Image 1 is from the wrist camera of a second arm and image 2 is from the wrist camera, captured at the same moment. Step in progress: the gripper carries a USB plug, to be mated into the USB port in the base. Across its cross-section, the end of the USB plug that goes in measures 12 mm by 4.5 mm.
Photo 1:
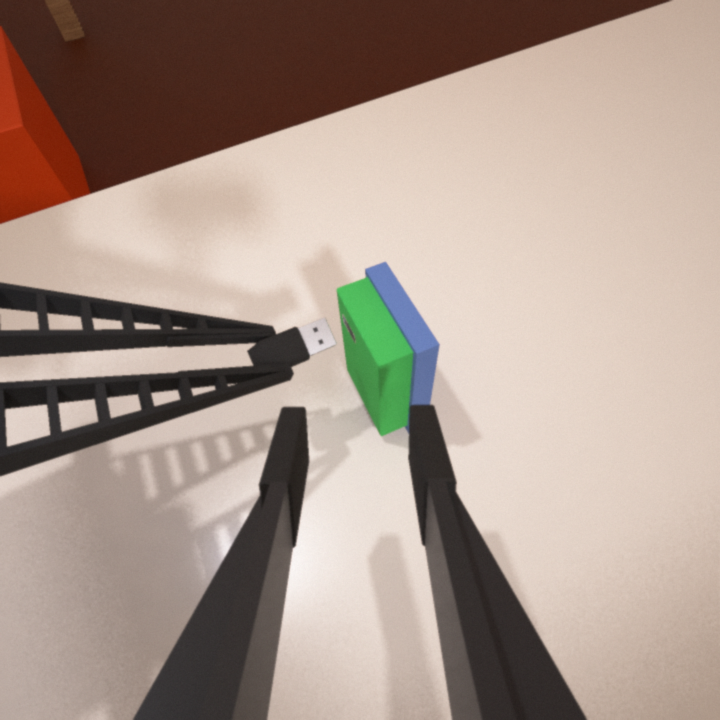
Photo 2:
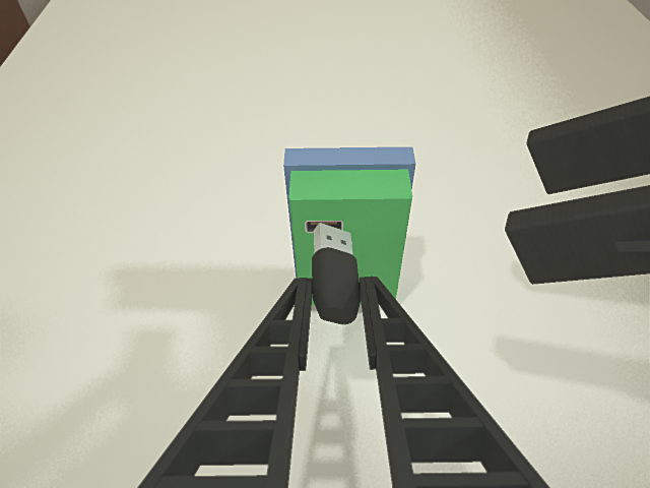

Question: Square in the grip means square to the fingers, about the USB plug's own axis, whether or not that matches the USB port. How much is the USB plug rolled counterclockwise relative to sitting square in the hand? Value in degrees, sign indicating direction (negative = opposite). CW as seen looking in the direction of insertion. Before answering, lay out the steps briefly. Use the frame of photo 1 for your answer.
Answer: Across its tip, its midline runs from (324, 318) to (336, 344)
Square in the fingers, that would run from (324, 321) to (336, 342)
So it's rolled about 29° clockwise
Answer: -29
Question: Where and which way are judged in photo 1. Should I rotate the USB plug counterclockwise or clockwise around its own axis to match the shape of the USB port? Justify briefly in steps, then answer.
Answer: Across its tip, its midline runs from (324, 318) to (336, 344)
Matched to the USB port, that would run from (324, 321) to (336, 342)
So it's rolled about 28° clockwise
Answer: counterclockwise
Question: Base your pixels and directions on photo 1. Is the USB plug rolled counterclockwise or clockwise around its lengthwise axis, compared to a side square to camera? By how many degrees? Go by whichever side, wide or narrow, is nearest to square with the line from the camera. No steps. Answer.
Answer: counterclockwise, 6°
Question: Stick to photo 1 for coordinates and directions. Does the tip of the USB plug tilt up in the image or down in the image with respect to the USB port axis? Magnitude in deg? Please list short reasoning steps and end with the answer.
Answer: Tip at (330, 331)
30 mm back along its center line: (261, 360)
If it were straight, that would be at (260, 358)
The difference has a component of 2.0 px down in the image
At about 2.54 px/mm, that's 2.0 / 2.54 = 0.8 mm
Its back end leans asin(0.8 / 30) = 2° that way, so its tip points up in the image
Answer: up, 2°
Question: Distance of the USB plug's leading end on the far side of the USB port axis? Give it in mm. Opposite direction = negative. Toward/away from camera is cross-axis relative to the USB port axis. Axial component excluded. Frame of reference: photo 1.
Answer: -7.5
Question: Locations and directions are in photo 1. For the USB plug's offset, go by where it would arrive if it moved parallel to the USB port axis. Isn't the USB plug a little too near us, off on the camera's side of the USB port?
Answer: Yes
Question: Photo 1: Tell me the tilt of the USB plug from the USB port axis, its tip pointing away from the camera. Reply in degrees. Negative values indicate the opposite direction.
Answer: 2
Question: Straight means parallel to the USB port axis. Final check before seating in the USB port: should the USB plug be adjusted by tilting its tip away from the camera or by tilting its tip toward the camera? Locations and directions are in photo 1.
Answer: It should be adjusted by tilting its tip 2° toward the camera.
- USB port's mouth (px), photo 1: (348, 328)
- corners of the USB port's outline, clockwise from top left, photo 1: (342, 314), (354, 336), (355, 343), (343, 321)
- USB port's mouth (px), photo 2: (323, 226)
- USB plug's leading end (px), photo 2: (332, 231)
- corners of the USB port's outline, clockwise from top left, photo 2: (306, 221), (341, 221), (341, 231), (306, 231)
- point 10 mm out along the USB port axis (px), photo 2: (323, 247)
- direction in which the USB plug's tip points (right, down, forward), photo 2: [-0.04, -0.75, 0.66]
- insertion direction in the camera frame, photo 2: [0.00, -0.76, 0.65]
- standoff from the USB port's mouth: 9.0 mm
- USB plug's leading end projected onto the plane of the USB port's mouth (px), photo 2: (332, 212)
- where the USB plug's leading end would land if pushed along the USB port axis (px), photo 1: (350, 323)
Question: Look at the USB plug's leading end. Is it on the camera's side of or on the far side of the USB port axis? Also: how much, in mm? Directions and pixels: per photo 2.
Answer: camera's side, 7.2 mm
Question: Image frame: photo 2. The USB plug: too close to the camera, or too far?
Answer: Too close
